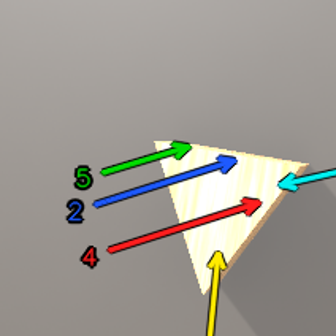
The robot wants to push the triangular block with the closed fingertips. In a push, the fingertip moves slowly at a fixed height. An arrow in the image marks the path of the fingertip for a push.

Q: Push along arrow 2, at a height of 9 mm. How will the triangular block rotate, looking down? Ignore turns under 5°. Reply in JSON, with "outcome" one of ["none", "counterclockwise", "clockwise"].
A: {"outcome": "clockwise"}
